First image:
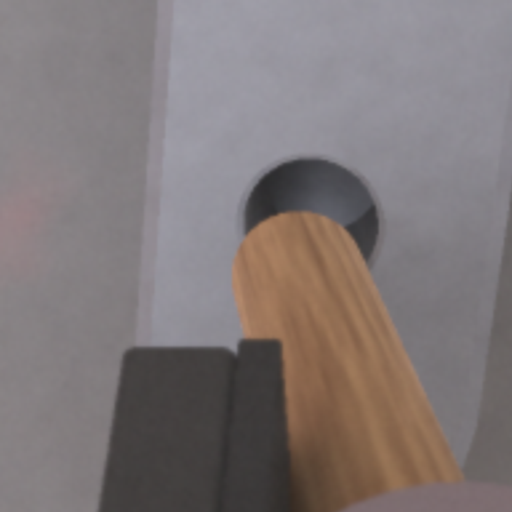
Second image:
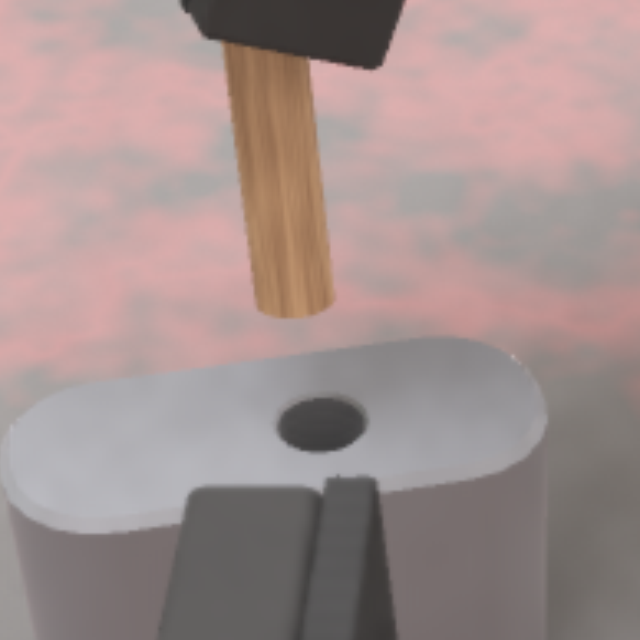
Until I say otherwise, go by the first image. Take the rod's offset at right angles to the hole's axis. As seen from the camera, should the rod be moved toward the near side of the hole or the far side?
far
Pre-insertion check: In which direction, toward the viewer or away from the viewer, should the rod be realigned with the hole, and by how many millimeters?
Away from the viewer, 1.8 mm
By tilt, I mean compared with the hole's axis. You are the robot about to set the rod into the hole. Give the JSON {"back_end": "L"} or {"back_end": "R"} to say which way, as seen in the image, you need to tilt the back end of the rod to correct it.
{"back_end": "L"}
